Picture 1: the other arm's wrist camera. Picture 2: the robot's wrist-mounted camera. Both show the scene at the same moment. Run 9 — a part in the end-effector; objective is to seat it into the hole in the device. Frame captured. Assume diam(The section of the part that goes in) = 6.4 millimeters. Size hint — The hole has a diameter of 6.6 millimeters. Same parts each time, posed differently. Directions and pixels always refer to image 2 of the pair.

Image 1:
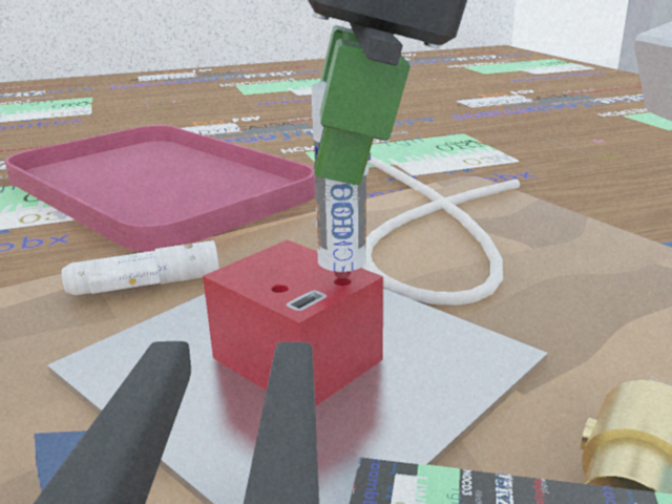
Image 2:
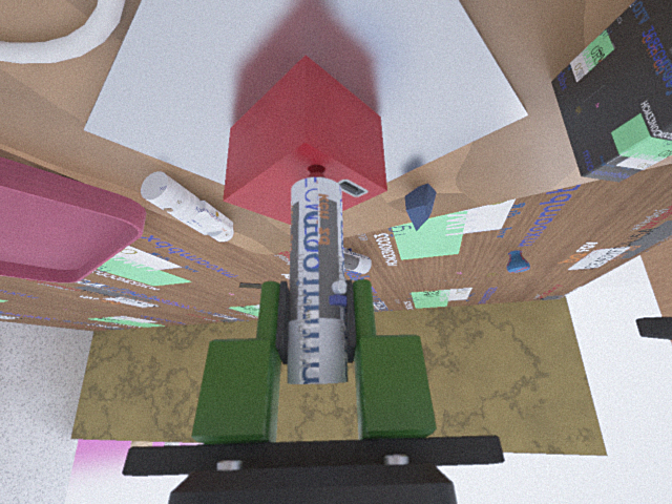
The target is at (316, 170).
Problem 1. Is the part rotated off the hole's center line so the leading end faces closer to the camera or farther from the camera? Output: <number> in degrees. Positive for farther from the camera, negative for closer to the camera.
0
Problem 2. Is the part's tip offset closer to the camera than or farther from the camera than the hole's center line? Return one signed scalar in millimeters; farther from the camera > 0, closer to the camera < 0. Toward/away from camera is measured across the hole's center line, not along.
0.0
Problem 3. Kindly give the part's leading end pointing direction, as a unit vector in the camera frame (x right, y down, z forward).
[-0.03, -0.94, 0.34]

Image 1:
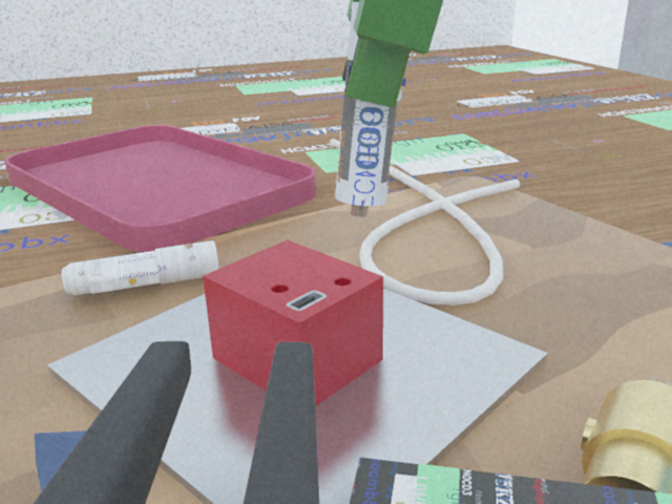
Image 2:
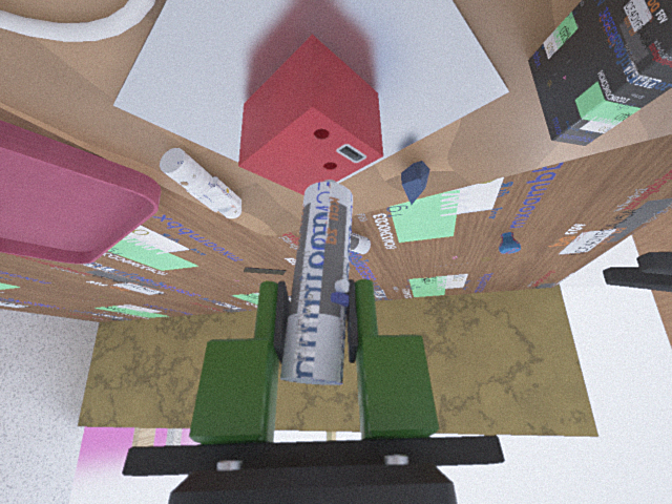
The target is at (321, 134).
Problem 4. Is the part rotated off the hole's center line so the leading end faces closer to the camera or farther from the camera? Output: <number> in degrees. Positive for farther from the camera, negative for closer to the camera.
+6
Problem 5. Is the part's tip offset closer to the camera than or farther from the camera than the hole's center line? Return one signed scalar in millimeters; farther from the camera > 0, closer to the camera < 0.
-6.3
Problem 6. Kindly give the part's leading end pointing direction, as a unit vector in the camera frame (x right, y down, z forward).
[0.07, -0.90, 0.44]

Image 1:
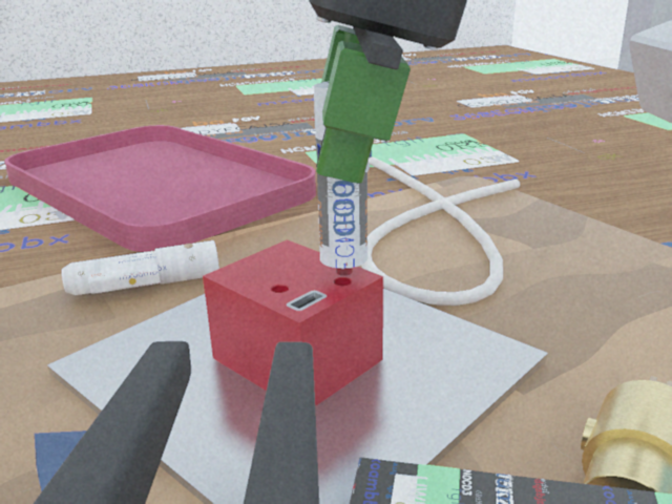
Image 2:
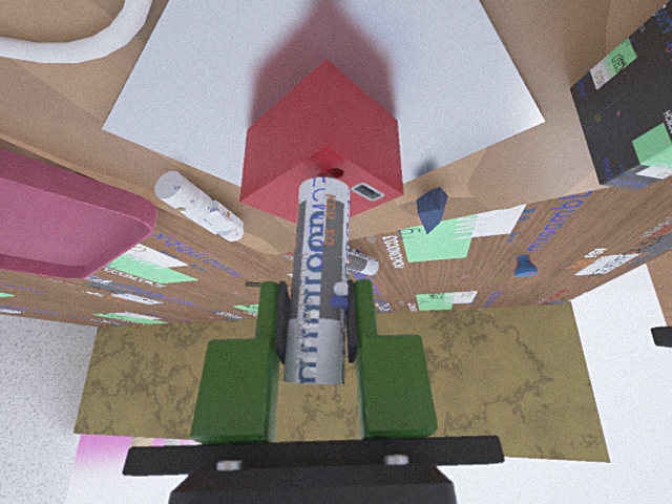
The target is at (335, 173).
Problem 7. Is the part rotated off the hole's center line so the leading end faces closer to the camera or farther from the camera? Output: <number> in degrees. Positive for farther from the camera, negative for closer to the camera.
0
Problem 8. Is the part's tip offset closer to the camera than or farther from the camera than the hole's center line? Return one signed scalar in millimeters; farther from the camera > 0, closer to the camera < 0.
-0.8
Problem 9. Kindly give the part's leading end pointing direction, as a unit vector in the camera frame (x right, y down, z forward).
[0.04, -0.94, 0.33]

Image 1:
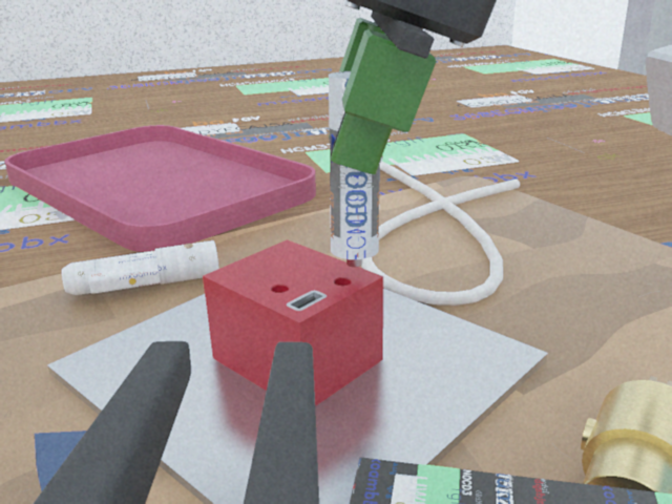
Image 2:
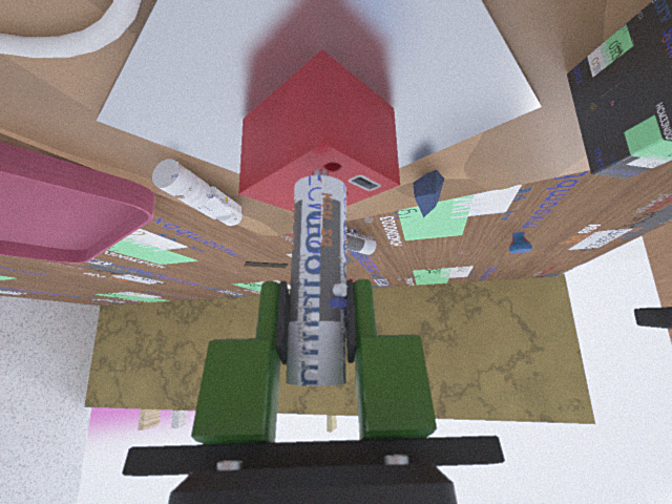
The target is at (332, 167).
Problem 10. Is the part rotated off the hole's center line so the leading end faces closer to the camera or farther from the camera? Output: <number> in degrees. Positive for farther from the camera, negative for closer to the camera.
+1
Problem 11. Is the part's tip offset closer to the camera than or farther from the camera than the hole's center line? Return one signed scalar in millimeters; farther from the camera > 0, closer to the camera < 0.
-4.8
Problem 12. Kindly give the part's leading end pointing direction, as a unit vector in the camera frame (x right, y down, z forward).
[0.01, -0.96, 0.27]

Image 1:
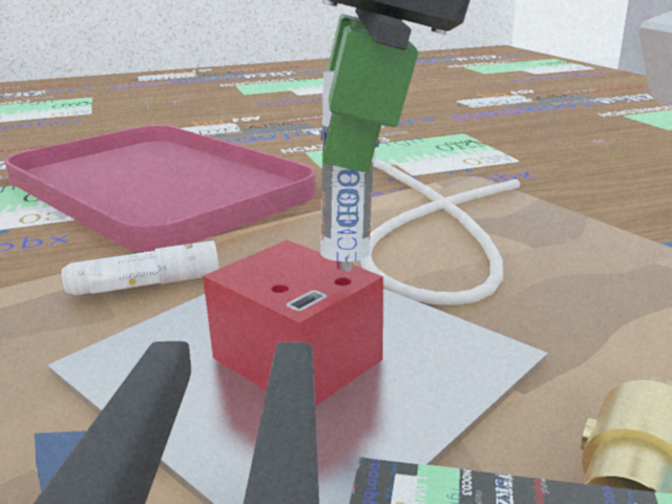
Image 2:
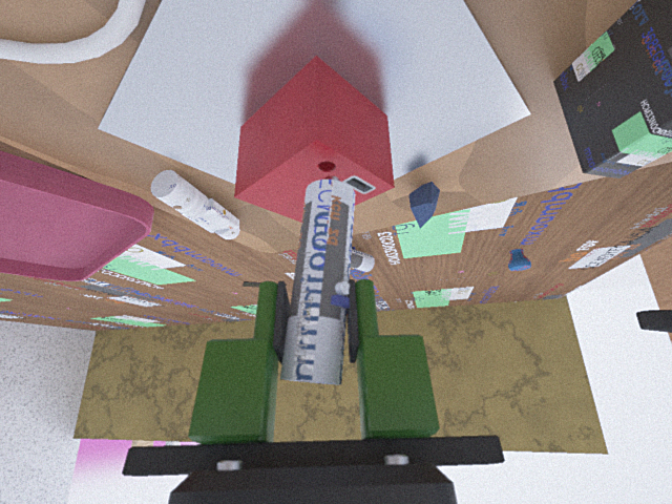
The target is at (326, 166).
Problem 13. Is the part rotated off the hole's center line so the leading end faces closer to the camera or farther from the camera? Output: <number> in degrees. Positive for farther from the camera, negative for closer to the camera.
+3
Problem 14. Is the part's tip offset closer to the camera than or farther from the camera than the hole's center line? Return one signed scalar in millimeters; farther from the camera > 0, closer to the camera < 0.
-0.8
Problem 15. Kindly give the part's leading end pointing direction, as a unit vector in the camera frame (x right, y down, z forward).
[0.08, -0.92, 0.38]

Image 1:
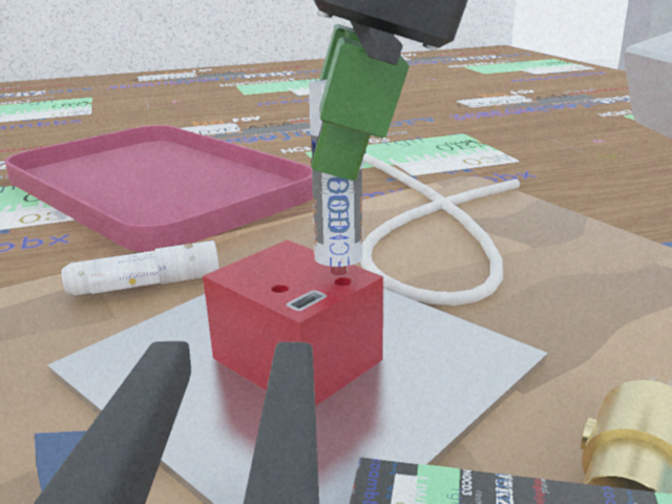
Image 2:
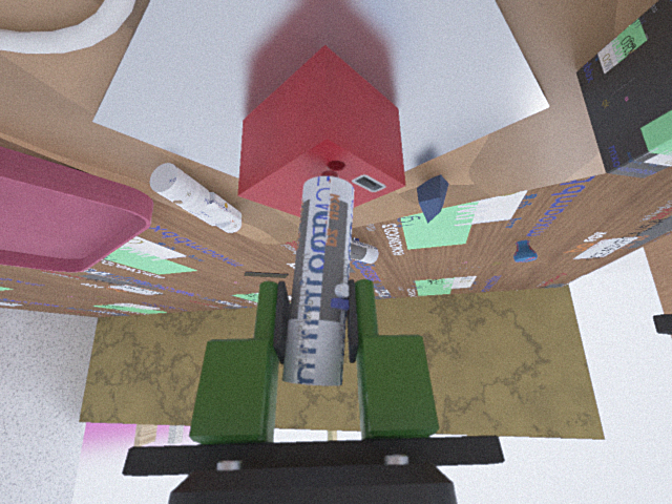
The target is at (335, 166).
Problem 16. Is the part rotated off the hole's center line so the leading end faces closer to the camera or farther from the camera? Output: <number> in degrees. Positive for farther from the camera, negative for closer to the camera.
0
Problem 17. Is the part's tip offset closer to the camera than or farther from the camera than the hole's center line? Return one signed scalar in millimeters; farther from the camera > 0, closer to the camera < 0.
+1.2
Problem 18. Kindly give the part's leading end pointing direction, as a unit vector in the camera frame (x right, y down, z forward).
[0.07, -0.95, 0.30]
